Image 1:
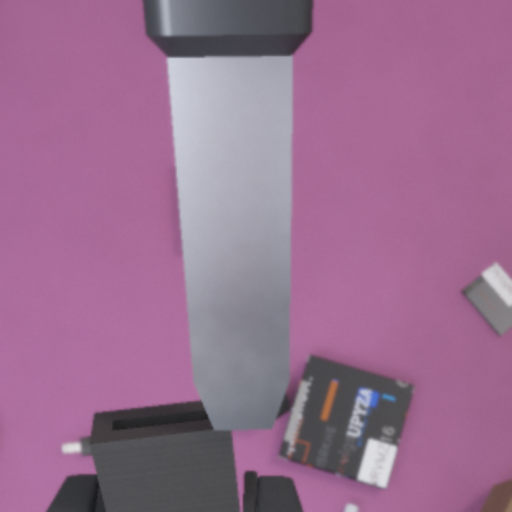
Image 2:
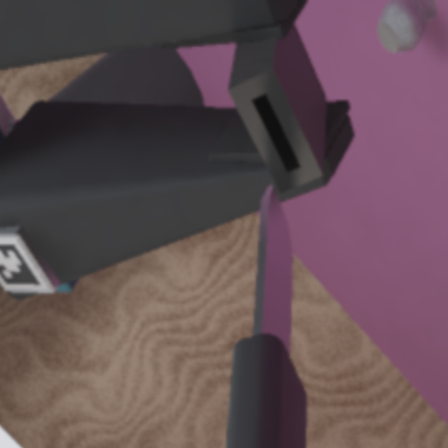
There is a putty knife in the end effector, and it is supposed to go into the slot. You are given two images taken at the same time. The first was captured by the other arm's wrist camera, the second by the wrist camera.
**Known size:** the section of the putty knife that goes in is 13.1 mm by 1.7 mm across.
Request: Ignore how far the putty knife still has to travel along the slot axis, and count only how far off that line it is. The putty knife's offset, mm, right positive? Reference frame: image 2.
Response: 1.7 mm
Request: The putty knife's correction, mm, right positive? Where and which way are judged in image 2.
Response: -1.7 mm
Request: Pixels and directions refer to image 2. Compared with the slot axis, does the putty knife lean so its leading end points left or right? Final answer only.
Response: Left
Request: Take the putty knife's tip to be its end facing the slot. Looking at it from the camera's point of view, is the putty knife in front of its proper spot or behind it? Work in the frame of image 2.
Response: behind
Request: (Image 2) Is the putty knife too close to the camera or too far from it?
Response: Too far
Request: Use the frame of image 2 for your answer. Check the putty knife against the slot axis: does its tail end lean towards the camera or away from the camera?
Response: Away
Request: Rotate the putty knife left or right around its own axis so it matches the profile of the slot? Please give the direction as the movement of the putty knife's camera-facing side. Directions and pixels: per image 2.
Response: Left
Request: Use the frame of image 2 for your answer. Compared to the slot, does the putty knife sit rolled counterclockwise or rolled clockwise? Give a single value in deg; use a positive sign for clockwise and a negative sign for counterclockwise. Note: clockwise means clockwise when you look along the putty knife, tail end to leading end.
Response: 7
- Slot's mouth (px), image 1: (160, 419)
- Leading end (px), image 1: (243, 428)
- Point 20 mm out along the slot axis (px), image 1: (137, 290)
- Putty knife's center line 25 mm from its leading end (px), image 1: (237, 253)
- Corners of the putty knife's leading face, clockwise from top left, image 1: (214, 427), (272, 426), (272, 429), (214, 430)
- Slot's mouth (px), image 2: (277, 134)
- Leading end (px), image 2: (278, 204)
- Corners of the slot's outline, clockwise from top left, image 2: (251, 99), (265, 92), (301, 167), (287, 173)
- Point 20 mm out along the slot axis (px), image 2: (270, 194)
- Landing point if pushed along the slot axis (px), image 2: (278, 203)
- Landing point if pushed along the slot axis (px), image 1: (243, 430)
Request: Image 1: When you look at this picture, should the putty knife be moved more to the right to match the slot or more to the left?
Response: left
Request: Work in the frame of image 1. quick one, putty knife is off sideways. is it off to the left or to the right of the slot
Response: to the right
